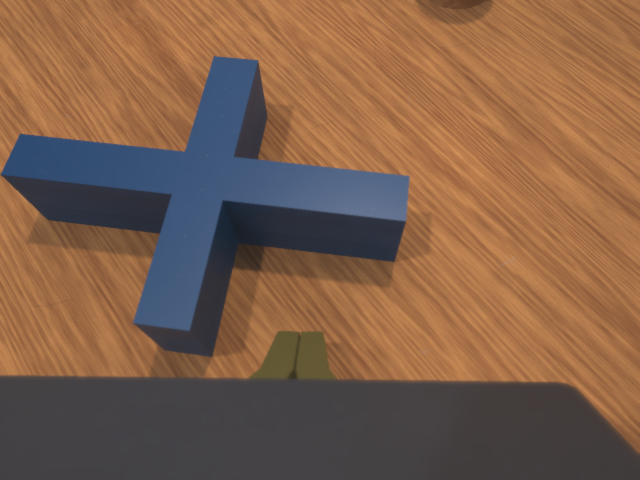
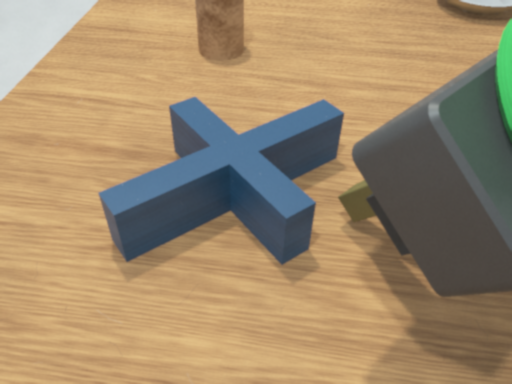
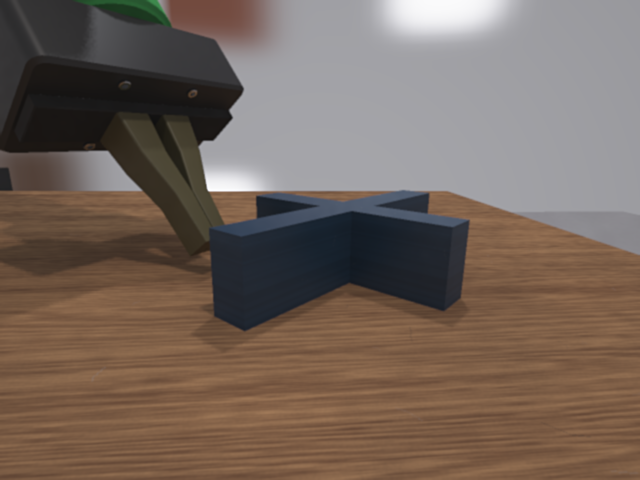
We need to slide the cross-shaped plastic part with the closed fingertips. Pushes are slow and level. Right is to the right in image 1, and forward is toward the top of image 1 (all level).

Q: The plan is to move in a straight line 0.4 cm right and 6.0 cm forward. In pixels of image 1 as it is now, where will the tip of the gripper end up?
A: (313, 186)

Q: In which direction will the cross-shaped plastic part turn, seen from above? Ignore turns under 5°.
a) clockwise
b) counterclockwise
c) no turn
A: b
